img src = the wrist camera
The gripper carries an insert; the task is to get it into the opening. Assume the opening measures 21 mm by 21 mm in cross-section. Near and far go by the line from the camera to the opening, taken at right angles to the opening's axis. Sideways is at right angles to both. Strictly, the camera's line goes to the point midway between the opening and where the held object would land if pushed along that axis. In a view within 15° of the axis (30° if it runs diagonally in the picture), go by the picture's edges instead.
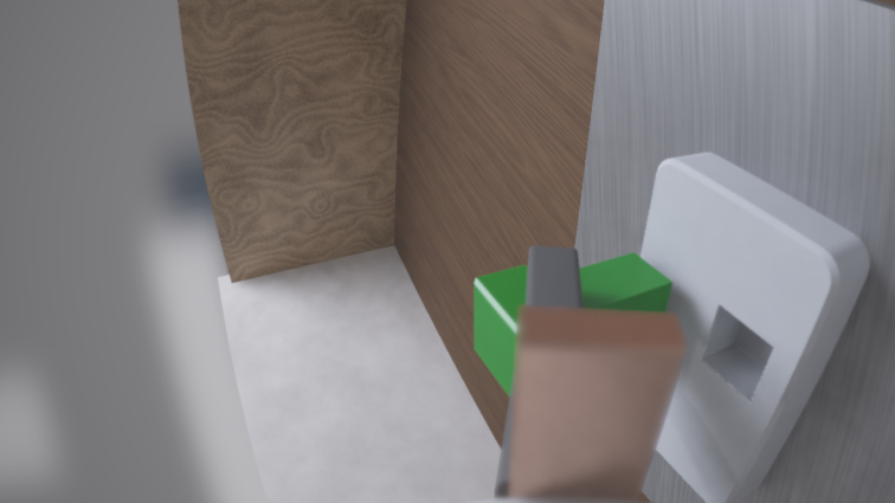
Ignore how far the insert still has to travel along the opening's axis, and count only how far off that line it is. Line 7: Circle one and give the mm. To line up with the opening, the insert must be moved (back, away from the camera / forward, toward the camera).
Forward, toward the camera, 21 mm
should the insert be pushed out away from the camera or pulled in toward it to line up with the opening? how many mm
pulled in toward the camera, 21 mm
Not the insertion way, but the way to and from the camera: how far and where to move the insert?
21 mm closer to the camera
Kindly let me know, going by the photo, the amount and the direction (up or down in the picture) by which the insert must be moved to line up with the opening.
Down, 28 mm
